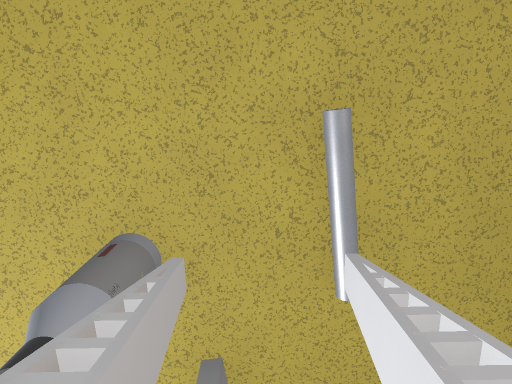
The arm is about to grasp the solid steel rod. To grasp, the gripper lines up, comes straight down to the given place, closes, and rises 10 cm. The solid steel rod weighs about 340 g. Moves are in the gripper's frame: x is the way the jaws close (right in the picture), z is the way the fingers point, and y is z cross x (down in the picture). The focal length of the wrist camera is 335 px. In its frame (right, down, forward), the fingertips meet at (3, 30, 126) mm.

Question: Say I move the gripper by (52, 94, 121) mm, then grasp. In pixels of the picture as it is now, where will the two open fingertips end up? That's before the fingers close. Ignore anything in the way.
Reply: (292, 306) and (368, 305)

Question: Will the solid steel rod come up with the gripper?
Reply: No.

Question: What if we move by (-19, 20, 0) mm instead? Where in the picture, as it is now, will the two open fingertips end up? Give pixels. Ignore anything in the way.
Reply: (142, 320) and (294, 317)

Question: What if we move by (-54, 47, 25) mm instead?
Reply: (94, 338) and (216, 336)

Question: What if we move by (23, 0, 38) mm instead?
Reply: (248, 235) and (372, 232)

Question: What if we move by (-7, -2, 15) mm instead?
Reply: (176, 252) and (319, 249)
